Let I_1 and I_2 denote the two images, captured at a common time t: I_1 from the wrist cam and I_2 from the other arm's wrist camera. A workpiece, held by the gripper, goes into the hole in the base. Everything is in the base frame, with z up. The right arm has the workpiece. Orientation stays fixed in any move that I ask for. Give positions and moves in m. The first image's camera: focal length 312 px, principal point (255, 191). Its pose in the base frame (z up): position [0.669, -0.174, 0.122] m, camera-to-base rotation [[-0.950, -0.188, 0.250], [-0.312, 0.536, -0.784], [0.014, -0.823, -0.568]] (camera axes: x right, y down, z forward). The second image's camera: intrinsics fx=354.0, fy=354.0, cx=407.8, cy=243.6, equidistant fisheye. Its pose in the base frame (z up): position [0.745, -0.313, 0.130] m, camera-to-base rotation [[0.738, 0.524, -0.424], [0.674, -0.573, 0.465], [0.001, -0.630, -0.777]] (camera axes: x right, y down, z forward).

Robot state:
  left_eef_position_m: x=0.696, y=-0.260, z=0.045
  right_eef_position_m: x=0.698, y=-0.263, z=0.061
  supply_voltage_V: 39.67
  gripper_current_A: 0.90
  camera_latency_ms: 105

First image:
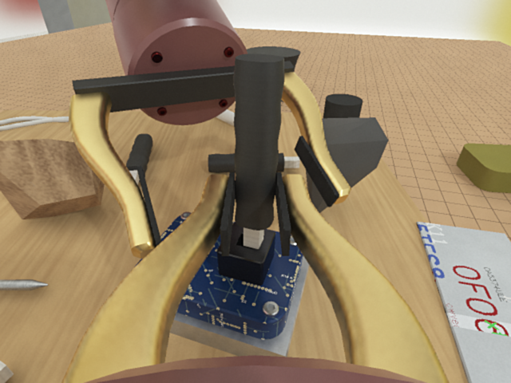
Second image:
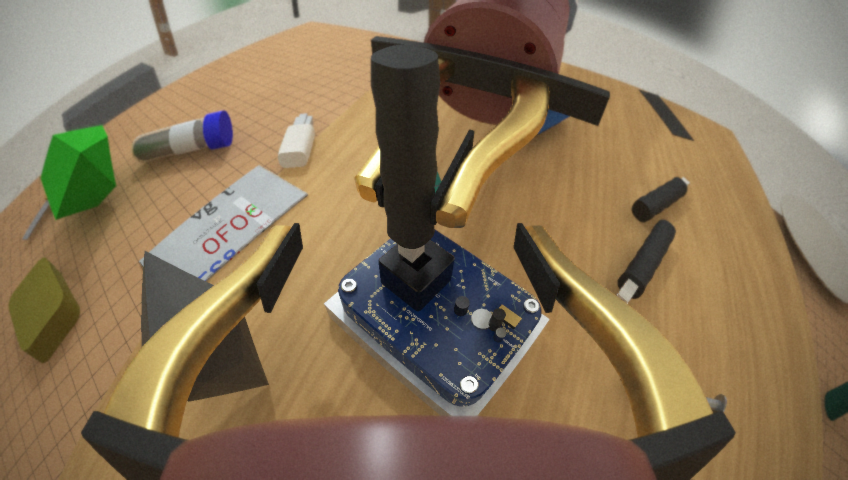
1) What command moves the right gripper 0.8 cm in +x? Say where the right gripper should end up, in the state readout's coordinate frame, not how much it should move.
x=0.706, y=-0.263, z=0.061

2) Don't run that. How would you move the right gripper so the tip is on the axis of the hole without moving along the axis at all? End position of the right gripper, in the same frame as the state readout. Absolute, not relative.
x=0.701, y=-0.264, z=0.061

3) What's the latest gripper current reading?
0.90 A
